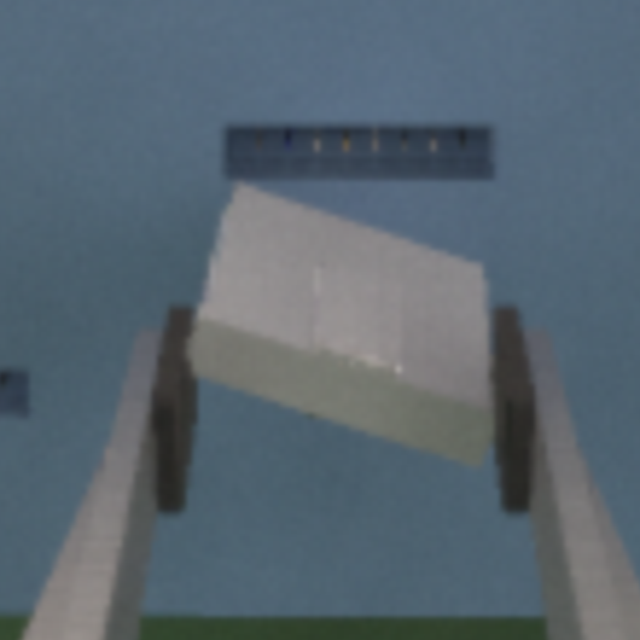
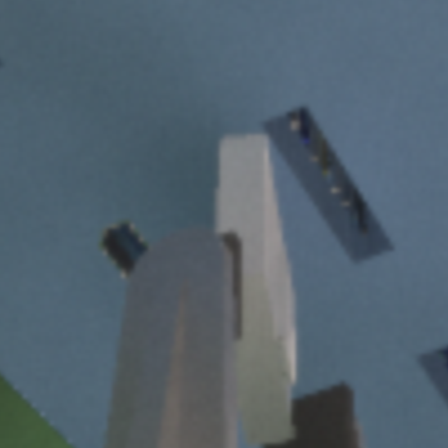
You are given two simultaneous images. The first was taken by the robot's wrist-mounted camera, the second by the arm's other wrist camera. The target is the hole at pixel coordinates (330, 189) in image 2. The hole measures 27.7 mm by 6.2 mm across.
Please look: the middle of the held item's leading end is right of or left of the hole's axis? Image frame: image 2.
left
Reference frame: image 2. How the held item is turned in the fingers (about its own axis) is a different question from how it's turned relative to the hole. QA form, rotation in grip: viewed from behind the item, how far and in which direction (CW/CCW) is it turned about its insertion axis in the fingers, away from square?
20° CW
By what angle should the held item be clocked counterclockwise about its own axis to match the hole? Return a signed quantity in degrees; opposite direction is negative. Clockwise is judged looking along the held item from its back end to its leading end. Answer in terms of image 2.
20
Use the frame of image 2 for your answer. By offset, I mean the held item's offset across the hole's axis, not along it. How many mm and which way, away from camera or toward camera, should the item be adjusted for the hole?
3 mm toward the camera.
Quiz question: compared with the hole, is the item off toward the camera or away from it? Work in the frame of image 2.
Away from it
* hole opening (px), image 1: (360, 152)
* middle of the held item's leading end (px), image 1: (351, 245)
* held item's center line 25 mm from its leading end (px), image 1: (341, 385)
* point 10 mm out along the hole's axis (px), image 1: (361, 199)
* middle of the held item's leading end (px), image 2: (257, 215)
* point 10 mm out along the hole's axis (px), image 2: (334, 242)
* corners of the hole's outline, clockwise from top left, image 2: (260, 123), (305, 105), (395, 249), (353, 264)
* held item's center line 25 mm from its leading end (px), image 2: (255, 357)
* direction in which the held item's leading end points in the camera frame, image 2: [-0.02, -0.64, 0.77]
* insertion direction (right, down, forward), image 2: [-0.04, -0.66, 0.75]
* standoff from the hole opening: 1 mm
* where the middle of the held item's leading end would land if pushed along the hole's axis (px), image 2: (257, 211)
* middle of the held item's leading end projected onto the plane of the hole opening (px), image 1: (351, 241)
